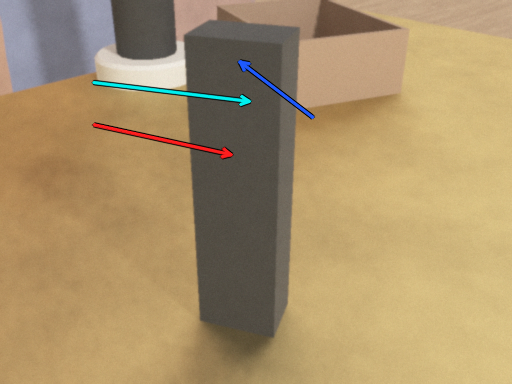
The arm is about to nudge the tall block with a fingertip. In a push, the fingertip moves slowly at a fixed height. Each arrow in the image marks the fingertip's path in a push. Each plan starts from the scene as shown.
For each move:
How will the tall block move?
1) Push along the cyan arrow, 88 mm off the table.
It starts to tip over.
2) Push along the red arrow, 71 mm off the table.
It starts to tip over.
